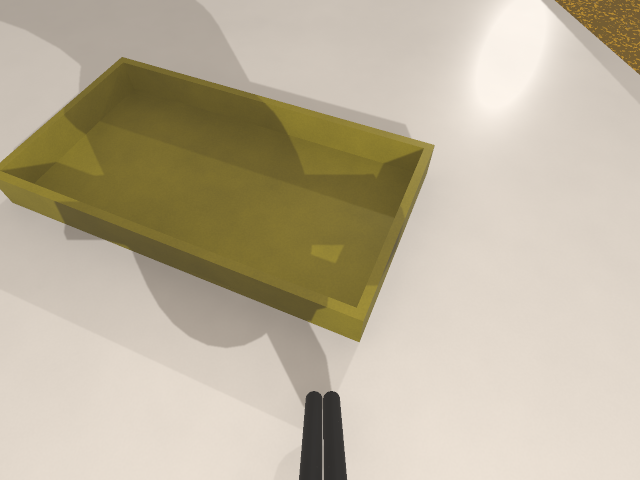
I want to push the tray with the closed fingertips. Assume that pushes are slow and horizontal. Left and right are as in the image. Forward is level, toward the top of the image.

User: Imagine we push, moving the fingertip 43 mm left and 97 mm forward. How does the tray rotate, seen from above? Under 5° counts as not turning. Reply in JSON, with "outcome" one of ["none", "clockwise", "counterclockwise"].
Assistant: {"outcome": "counterclockwise"}

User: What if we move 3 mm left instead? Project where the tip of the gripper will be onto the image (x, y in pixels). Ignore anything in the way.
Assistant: [313, 407]

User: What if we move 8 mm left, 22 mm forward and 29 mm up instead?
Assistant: [297, 313]

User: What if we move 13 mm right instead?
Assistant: [361, 407]

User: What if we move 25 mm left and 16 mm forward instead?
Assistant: [253, 361]
